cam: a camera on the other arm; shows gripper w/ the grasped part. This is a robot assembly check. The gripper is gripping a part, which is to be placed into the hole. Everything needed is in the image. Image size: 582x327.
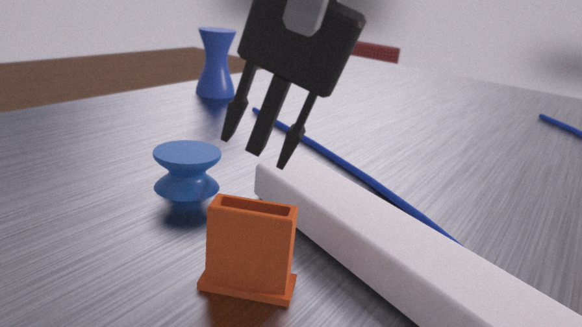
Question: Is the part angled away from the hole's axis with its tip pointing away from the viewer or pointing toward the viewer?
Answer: away
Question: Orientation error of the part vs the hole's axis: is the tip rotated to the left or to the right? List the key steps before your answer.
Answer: Tip at (254, 149)
30 mm back along its center line: (290, 59)
If it were straight, that would be at (262, 43)
The difference has a component of 28.5 px to the right
At about 3.89 px/mm, that's 28.5 / 3.89 = 7.3 mm
Its top leans asin(7.3 / 30) = 14° that way, so its tip points to the left
Final answer: left
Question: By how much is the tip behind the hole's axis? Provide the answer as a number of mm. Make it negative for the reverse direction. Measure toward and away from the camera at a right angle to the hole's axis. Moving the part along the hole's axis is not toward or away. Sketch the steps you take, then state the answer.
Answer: Tip at (254, 149), hole at (253, 206)
Gap along the axis ≈ 19.8 mm
Pushed straight in, it lands at (250, 210)
Its miss has a component of 4.7 px toward the viewer
Scale that way ≈ 1.52 px/mm
Offset = 4.7 / 1.52 = 3.1 mm
Final answer: -3.1
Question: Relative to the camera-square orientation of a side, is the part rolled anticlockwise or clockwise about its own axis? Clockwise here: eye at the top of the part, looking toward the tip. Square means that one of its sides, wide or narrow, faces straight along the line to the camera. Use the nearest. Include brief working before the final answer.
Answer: Across its tip, its midline runs from (224, 134) to (285, 165)
Square to the camera, that would run from (222, 136) to (286, 162)
So it's rolled about 8° clockwise
Final answer: clockwise
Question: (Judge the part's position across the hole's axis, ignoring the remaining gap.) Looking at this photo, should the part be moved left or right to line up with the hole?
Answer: It should be moved right.
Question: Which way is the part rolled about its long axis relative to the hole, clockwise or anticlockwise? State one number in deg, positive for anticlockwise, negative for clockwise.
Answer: -4
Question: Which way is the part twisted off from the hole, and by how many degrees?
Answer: Clockwise, 4°
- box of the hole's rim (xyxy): [215, 195, 291, 216]
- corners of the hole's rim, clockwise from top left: (221, 195), (291, 207), (287, 216), (215, 204)
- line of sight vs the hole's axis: 63 degrees
